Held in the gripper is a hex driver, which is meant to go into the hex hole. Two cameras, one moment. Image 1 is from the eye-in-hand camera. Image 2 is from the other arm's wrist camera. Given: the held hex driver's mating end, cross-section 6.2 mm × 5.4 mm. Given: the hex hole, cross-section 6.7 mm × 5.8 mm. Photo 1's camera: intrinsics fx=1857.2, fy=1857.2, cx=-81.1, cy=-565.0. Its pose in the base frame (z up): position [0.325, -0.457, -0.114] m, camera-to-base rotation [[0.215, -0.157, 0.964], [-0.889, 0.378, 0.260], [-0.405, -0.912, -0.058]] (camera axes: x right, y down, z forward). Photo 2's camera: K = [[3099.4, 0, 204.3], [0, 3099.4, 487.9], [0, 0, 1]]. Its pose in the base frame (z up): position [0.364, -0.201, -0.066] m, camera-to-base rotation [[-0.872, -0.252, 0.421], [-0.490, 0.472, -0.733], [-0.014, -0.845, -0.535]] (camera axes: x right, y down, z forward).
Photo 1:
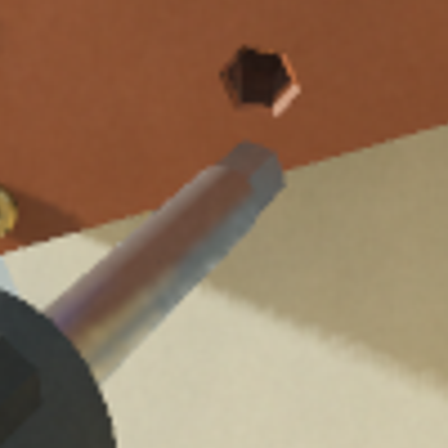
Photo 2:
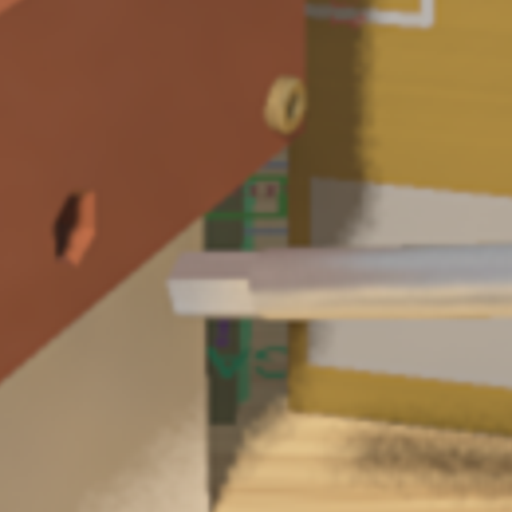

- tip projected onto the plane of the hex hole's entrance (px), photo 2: (70, 255)
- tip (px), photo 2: (186, 285)
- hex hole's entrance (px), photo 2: (74, 226)
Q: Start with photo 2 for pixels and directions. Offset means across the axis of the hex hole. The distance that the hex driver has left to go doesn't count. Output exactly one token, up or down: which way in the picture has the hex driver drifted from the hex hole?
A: down
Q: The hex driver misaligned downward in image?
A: Yes
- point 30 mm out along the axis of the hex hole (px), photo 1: (245, 257)
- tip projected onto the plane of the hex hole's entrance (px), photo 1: (260, 106)
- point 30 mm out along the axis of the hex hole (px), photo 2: (366, 300)
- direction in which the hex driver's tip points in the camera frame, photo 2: [-0.76, -0.03, 0.65]
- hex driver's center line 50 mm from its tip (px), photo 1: (55, 362)
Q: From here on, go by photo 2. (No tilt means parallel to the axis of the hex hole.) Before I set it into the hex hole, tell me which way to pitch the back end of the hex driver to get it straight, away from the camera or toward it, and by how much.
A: Away from the camera by 16°
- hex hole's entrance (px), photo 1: (259, 81)
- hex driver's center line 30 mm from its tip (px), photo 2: (455, 281)
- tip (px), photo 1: (255, 172)
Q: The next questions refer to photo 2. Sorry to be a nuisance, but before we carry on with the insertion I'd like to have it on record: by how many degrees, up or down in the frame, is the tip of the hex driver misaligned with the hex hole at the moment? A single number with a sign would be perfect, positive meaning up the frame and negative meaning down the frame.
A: -12°
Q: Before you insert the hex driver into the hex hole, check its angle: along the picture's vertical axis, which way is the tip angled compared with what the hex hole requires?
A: Down
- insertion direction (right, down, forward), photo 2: [-0.87, -0.25, 0.42]
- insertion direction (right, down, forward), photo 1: [0.22, -0.16, 0.96]
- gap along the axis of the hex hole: 12.3 mm
